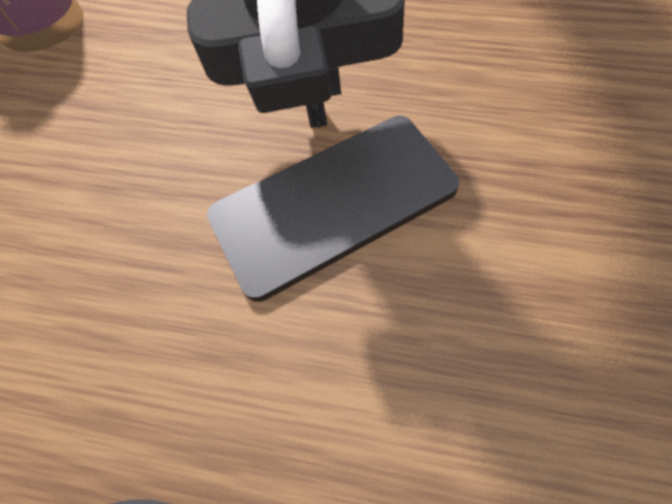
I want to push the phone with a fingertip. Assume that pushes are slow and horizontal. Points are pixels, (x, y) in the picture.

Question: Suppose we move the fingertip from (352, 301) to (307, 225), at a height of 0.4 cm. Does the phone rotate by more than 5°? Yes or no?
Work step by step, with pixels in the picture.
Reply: In the picture, it goes mostly up.
The center of mass is at (335, 200).
The push's line passes left of the center of mass.
Pushing up, left of the center of mass, turns it clockwise.
Answer: Yes
